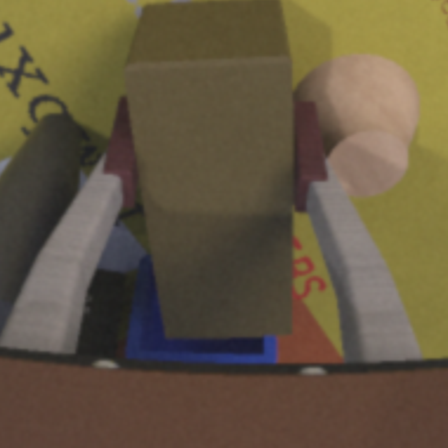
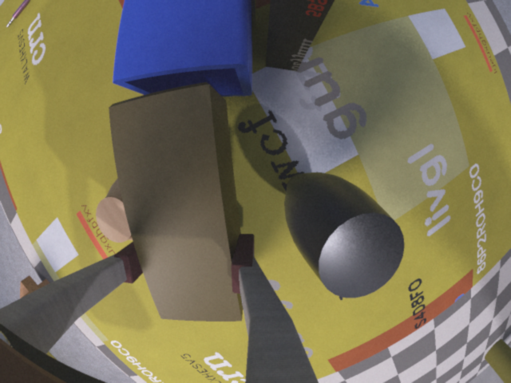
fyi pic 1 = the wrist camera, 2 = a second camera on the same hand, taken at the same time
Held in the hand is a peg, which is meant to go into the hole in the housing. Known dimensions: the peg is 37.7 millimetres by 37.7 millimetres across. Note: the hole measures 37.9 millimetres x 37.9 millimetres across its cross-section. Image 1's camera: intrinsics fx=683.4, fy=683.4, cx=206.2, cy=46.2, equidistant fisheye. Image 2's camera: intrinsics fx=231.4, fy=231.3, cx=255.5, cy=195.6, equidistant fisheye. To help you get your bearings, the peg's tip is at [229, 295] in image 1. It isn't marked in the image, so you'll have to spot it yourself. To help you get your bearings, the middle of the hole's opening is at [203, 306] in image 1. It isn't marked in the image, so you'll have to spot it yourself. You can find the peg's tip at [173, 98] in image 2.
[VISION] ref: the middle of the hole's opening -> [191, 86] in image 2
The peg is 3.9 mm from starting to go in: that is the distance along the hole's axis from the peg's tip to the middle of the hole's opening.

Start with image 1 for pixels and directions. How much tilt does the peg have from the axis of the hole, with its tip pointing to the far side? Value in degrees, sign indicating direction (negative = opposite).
-3

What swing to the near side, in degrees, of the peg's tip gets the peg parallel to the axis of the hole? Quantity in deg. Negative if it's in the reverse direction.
-3

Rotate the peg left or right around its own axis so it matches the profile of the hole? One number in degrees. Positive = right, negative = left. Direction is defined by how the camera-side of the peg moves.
0

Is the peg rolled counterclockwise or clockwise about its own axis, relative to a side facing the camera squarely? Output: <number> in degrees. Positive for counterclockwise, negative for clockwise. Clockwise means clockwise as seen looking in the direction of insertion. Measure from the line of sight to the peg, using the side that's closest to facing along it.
-3

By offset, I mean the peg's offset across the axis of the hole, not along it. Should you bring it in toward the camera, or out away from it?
In toward the camera

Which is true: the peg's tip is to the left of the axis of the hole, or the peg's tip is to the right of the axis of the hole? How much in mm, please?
8.0 mm right

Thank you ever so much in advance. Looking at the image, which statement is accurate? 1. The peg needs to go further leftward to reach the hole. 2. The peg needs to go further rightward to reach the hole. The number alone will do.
1

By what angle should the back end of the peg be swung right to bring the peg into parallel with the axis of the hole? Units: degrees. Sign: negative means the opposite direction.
5

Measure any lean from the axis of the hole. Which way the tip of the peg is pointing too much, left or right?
It points too much to the right.
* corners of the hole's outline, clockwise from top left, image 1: [150, 262], [261, 266], [264, 354], [139, 350]
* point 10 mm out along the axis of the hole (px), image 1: [204, 286]
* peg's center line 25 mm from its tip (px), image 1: [225, 238]
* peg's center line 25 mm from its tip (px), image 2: [180, 159]
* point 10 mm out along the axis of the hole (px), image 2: [191, 111]
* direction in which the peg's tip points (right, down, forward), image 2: [-0.09, -0.96, -0.26]
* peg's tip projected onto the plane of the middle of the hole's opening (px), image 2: [173, 89]
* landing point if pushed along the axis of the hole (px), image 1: [228, 303]
